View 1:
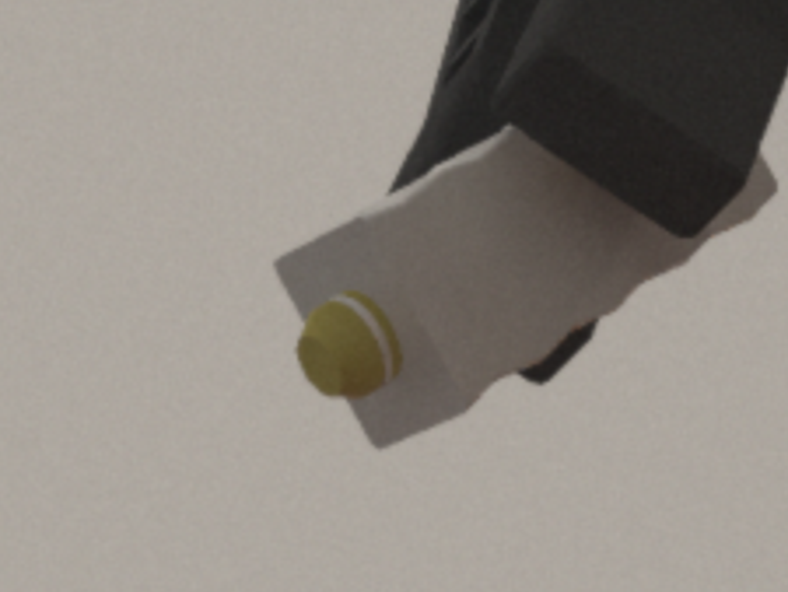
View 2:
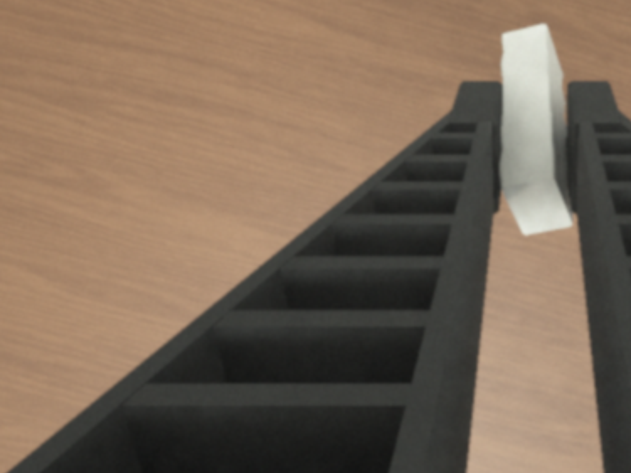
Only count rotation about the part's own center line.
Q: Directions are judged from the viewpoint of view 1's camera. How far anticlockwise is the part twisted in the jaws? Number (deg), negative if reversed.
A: -16

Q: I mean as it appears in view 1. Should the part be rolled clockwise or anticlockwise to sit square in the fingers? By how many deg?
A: 16 degrees anticlockwise
